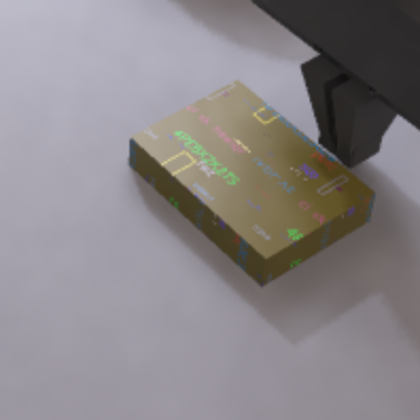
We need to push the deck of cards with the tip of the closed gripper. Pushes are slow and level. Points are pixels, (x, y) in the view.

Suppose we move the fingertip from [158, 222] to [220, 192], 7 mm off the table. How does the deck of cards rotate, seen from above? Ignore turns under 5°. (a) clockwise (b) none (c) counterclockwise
b
